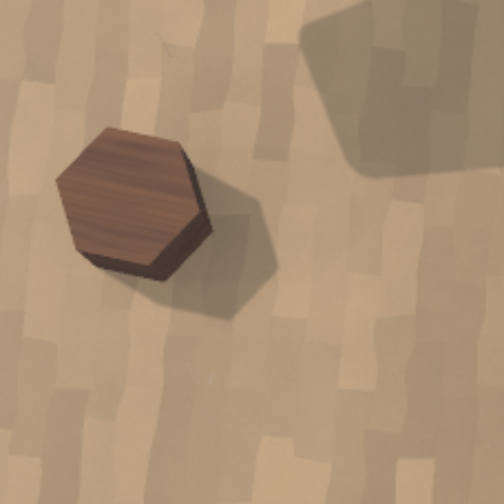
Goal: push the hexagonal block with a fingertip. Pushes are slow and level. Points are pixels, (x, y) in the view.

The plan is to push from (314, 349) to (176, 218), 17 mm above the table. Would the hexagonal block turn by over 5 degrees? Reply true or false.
true
